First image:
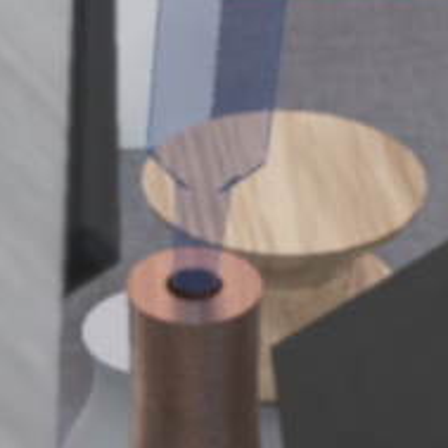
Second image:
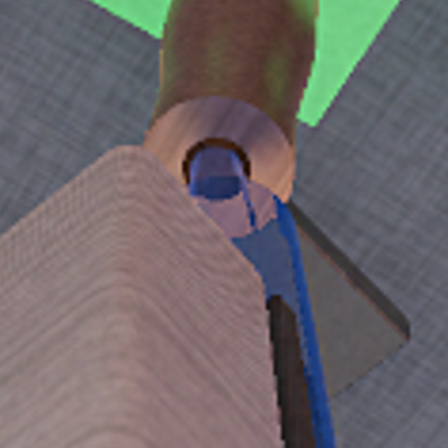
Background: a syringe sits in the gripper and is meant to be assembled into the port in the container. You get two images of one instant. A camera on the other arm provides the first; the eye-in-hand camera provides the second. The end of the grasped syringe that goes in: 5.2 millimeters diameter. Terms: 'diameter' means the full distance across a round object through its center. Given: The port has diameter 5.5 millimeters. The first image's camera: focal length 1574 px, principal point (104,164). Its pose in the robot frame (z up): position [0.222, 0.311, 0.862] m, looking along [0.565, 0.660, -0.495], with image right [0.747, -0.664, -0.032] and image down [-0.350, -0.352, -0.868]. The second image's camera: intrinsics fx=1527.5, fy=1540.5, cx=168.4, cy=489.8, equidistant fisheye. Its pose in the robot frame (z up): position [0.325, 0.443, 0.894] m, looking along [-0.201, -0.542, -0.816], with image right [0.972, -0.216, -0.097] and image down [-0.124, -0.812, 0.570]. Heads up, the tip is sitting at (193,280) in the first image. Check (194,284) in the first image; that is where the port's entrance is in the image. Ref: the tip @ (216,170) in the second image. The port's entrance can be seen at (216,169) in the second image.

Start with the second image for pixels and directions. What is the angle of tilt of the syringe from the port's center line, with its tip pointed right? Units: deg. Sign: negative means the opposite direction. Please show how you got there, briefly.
Tip at (216,170)
10 mm back along its center line: (221,224)
If it were straight, that would be at (207,223)
The difference has a component of 14.1 px right
At about 13.47 px/mm, that's 14.1 / 13.47 = 1.0 mm
Its back end leans asin(1.0 / 10) = 6° that way, so its tip points left
Final answer: -6
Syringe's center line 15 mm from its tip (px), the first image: (208,134)
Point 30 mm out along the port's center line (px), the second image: (183,355)
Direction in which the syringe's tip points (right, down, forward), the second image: [-0.01, -0.57, 0.82]
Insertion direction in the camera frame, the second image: [0.10, -0.57, 0.82]
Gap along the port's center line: 0.4 mm
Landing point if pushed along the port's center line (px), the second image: (216,169)
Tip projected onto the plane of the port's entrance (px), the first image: (194,284)
